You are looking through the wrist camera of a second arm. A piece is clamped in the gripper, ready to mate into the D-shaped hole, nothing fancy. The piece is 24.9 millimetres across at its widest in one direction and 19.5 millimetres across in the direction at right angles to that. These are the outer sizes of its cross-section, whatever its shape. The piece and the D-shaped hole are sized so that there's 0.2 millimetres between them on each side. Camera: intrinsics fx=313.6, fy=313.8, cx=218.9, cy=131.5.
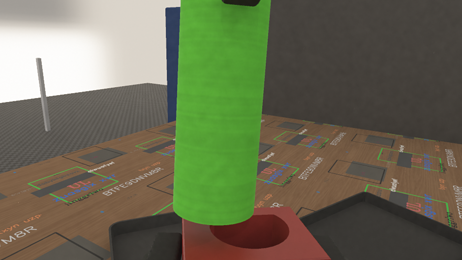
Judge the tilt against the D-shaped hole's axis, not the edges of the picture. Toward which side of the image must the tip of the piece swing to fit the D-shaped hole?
Right
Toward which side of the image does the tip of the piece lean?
Left
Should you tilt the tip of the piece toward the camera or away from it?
away
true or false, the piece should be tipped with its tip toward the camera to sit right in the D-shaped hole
false
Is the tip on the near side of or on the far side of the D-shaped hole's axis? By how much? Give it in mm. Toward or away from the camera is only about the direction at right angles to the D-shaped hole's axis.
2.6 mm to the near side
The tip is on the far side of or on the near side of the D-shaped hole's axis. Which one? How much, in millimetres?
2.6 mm to the near side
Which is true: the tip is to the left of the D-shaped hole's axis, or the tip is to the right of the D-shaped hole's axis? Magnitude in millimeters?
11.3 mm left
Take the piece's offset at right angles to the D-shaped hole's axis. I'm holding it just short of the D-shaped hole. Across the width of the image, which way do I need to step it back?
To the right.
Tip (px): (213, 206)
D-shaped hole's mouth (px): (249, 226)
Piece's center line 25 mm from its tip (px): (218, 127)
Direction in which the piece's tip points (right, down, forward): [-0.06, 0.99, 0.16]
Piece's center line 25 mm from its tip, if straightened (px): (215, 127)
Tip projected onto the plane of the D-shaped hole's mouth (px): (213, 228)
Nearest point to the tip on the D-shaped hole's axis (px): (250, 204)
